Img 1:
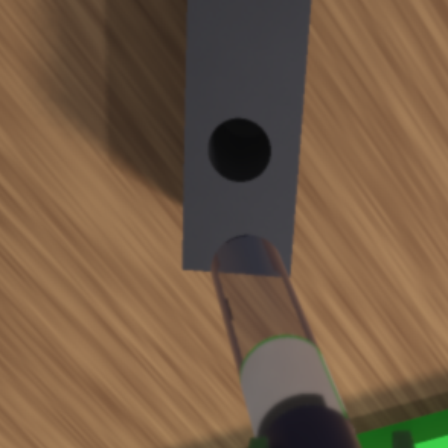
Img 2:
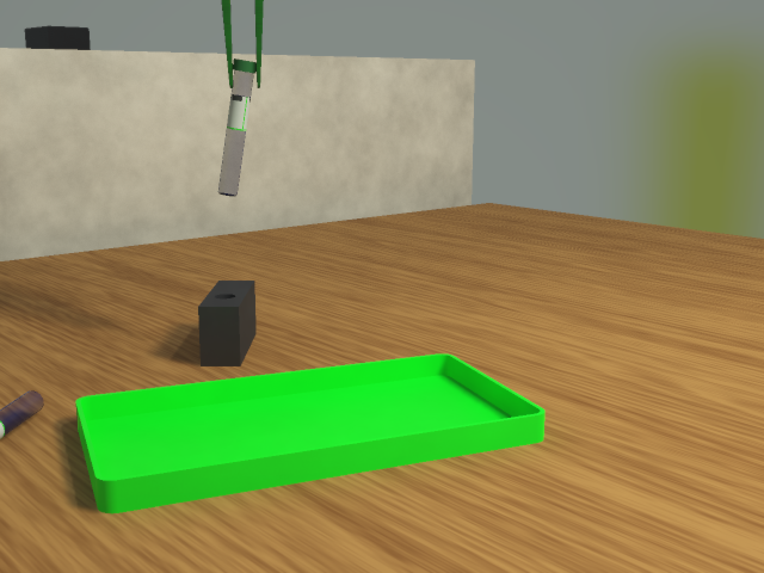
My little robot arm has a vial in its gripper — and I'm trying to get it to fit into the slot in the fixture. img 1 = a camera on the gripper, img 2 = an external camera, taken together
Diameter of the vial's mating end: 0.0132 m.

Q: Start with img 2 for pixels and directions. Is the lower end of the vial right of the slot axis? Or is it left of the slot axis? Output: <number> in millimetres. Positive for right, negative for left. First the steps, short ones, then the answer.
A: Tip at (227, 194), slot at (224, 296)
Gap along the axis ≈ 72.4 mm
Pushed straight in, it lands at (230, 296)
Its miss has a component of 6.2 px right
Scale that way ≈ 1.43 px/mm
Offset = 6.2 / 1.43 = 4.3 mm
Final answer: 4.3
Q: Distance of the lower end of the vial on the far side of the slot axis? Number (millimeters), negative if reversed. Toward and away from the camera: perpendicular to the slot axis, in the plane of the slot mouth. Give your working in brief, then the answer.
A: Img 2: tip at (227, 194), slot at (224, 296)
Img 1: tip at (246, 267), slot at (239, 150)
Let g be the gap along the axis, d the offset away from img 2's camera, and s the offset to the right in img 2
s ≈ 4.3 mm
In img 2 it looks 70.1 mm out along the axis: 0.97 g + 0.22 d = 70.1
In img 1 it looks 20.1 mm out along the axis: 0.27 g - 0.93 d - 0.27 s = 20.1
Solving: g = 72.7 mm, d = -1.8 mm
Final answer: -1.8
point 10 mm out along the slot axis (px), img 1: (237, 162)
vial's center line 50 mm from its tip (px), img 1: (288, 389)
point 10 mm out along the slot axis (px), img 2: (224, 282)
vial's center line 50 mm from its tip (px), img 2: (237, 122)
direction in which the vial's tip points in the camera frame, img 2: [-0.17, 0.96, 0.20]
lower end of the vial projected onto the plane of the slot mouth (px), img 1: (258, 157)
